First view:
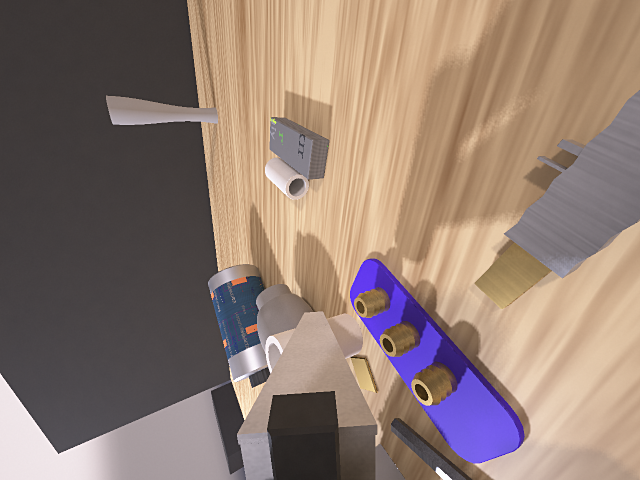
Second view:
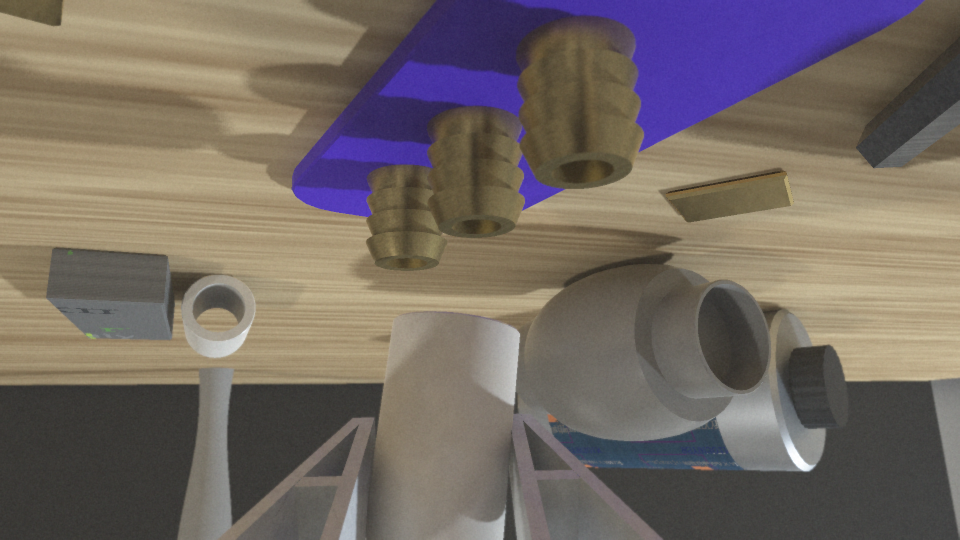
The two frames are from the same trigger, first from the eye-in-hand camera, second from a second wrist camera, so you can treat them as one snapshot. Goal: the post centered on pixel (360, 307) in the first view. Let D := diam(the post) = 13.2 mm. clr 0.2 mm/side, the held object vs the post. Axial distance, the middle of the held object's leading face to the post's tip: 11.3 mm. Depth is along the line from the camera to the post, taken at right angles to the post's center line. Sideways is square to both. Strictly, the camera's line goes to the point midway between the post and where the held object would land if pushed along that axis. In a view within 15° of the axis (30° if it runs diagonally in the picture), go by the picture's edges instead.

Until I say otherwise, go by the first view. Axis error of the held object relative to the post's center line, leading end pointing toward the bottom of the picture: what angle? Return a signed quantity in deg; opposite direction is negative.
3

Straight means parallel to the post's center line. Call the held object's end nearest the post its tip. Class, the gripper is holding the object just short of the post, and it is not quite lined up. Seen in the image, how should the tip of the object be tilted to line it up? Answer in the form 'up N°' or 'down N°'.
up 3°

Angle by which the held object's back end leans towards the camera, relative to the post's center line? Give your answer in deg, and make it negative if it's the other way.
8

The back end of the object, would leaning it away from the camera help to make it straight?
Yes
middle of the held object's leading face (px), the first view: (349, 333)
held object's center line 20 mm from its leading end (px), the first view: (314, 346)
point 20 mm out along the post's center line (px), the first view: (327, 320)
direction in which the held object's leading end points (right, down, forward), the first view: [0.81, -0.07, 0.58]
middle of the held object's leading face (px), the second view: (456, 327)
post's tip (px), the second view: (406, 263)
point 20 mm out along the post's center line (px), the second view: (406, 389)
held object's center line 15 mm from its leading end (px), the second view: (445, 430)
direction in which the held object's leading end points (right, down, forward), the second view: [0.10, -0.95, 0.31]
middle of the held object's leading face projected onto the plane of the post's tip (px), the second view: (455, 254)
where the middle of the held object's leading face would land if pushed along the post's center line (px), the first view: (367, 325)
